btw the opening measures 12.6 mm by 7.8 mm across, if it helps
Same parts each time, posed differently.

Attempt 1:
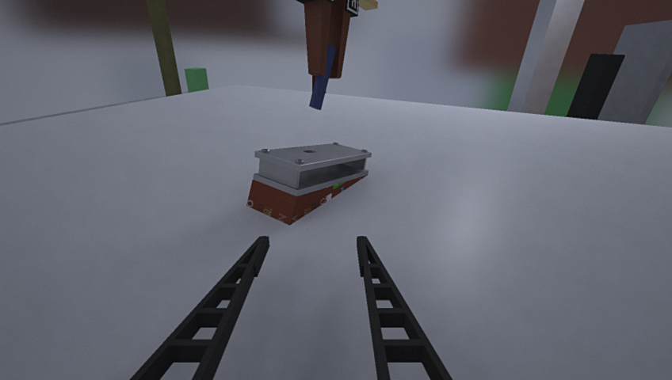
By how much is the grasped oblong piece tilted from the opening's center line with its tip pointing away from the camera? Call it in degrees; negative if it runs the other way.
-10

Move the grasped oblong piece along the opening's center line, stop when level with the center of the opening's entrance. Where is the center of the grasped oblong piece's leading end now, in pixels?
[309, 151]

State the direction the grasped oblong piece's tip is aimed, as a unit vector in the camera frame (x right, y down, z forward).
[-0.25, 0.96, 0.12]

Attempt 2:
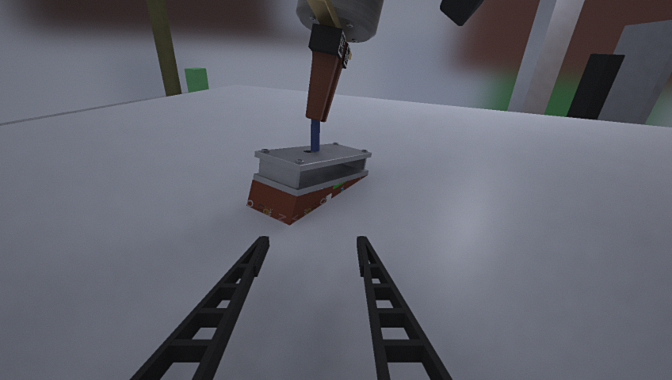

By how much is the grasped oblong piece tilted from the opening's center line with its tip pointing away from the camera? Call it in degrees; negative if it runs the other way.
-4

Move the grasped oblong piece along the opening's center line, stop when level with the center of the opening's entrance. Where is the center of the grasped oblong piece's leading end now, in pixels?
[315, 151]

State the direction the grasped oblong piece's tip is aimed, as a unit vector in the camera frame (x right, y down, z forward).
[-0.03, 0.97, 0.25]

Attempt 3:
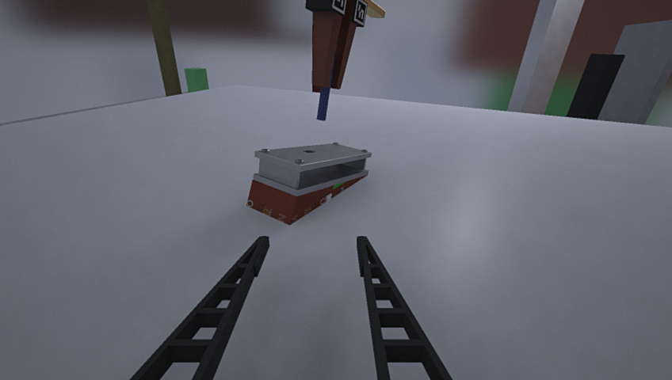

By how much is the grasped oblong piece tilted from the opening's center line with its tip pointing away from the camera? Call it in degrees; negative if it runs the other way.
+1

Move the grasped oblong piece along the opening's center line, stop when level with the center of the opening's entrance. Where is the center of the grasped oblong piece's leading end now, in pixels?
[317, 152]

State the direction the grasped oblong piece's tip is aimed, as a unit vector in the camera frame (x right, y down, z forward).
[-0.16, 0.93, 0.32]

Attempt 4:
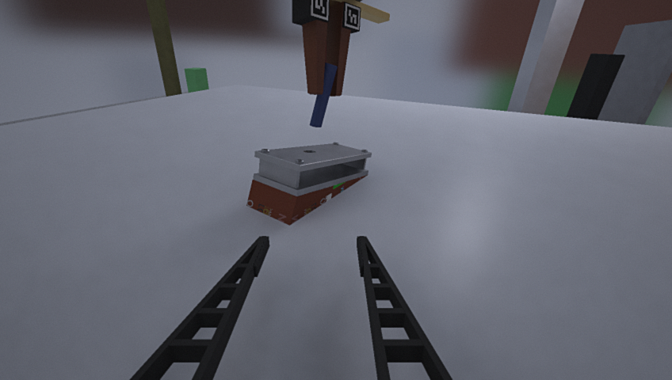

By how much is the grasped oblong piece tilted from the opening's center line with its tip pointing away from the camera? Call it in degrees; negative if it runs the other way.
+3

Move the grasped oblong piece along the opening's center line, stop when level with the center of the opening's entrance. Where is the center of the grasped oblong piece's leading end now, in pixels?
[312, 152]

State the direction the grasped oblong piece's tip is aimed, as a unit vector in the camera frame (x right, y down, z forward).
[-0.27, 0.90, 0.35]

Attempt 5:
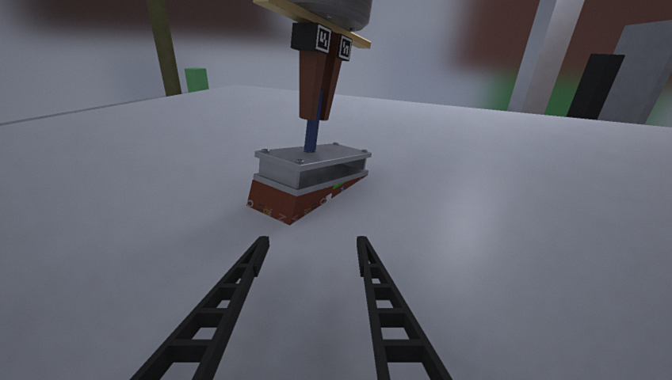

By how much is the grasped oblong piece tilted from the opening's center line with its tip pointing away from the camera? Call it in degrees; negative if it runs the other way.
0

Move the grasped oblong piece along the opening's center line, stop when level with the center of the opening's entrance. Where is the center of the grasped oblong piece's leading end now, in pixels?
[309, 151]

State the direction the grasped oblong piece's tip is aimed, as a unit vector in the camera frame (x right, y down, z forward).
[-0.14, 0.94, 0.31]

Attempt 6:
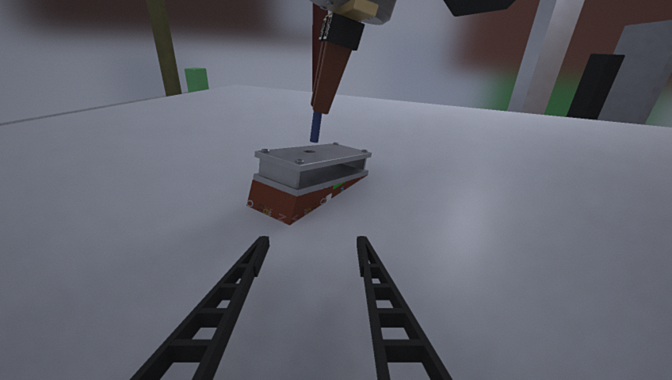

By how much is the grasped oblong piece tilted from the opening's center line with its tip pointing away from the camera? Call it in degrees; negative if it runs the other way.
+2

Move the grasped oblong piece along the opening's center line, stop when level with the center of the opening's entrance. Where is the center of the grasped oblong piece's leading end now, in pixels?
[312, 152]

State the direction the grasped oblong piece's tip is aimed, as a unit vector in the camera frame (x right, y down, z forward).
[-0.15, 0.93, 0.34]

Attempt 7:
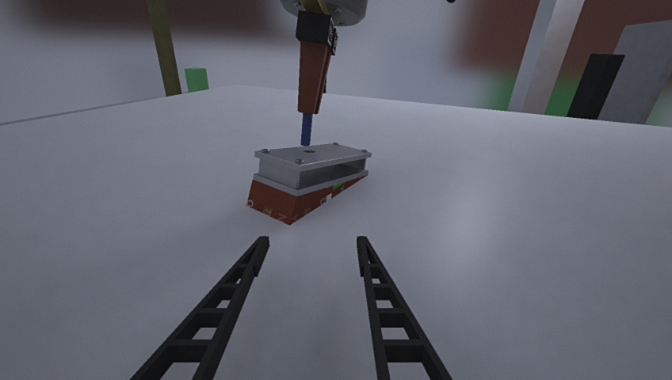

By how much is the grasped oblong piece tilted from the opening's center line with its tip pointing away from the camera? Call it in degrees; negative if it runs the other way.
+3

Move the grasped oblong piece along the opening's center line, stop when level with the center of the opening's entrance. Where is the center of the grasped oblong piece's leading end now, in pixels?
[304, 151]

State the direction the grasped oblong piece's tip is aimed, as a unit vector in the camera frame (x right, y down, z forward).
[-0.12, 0.92, 0.36]

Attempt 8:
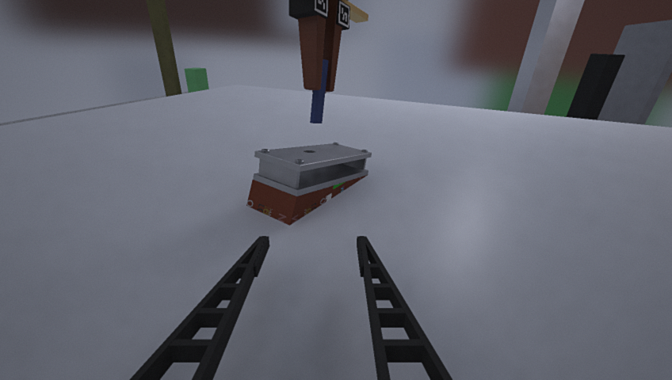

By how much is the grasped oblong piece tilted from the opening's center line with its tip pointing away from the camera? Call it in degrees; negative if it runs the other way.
+2

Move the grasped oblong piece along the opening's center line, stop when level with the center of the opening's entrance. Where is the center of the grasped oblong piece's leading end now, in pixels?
[312, 151]

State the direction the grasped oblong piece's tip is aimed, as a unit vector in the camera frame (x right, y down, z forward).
[-0.12, 0.93, 0.34]
